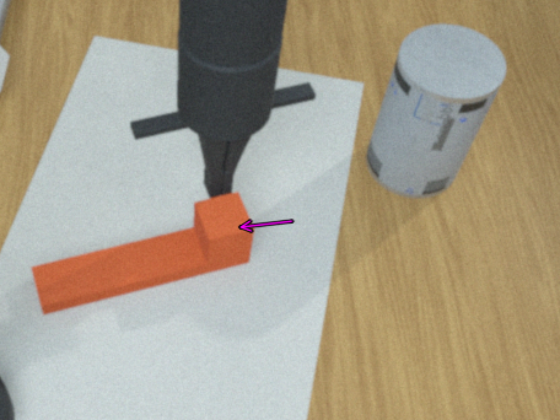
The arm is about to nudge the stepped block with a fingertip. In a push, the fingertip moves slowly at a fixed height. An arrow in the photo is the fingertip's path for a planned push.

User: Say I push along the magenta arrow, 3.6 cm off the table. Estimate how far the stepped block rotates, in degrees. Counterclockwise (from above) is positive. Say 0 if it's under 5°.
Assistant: 0

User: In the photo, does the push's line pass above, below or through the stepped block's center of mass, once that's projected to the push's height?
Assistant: Through it

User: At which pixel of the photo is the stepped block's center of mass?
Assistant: (168, 252)

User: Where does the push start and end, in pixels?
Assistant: From (292, 221) to (241, 227)
